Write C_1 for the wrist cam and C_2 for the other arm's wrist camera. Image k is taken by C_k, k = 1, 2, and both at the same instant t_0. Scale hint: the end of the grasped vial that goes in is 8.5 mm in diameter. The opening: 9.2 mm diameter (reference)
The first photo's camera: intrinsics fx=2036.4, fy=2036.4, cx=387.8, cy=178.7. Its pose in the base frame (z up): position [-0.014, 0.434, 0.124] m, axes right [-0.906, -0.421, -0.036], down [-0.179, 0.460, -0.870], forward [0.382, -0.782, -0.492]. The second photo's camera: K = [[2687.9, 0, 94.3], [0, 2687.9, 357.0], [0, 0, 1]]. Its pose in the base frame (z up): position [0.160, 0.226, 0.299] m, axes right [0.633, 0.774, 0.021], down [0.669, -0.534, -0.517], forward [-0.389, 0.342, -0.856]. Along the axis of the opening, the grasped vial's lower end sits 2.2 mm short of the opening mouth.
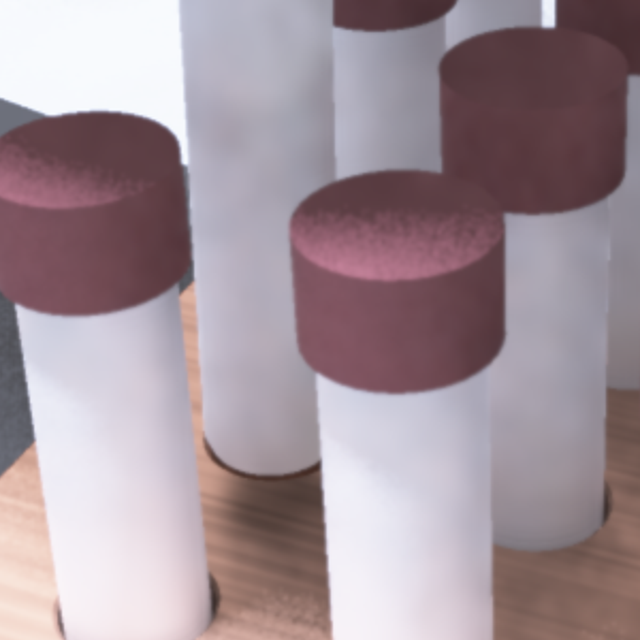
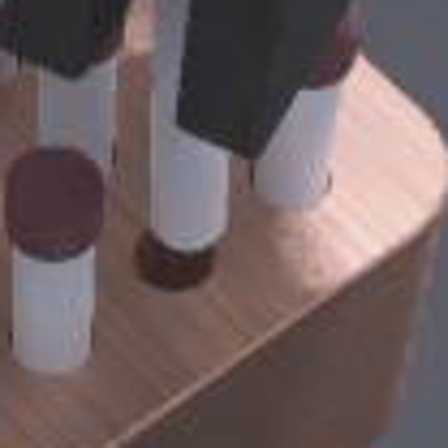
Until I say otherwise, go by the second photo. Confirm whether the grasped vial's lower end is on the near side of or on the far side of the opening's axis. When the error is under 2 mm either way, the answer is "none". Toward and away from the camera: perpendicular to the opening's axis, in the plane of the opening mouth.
far side

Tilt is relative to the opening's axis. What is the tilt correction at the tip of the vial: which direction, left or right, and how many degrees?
Left, 1.7°

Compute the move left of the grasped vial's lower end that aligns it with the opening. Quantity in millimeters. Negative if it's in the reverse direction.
1.2

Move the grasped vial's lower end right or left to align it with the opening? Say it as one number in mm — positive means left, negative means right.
1.2
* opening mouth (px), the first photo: (278, 434)
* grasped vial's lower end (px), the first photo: (272, 437)
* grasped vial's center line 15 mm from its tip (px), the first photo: (264, 231)
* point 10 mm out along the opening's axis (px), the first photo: (268, 303)
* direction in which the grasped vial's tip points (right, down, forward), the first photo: [0.00, 0.87, 0.49]
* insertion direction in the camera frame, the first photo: [0.04, 0.87, 0.49]
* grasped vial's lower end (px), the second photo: (187, 222)
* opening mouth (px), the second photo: (173, 255)
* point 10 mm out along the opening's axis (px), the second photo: (178, 205)
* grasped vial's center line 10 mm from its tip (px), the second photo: (189, 170)
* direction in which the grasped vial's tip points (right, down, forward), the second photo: [0.01, 0.53, 0.85]
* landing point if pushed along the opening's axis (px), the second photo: (186, 234)
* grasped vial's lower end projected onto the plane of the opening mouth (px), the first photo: (275, 465)
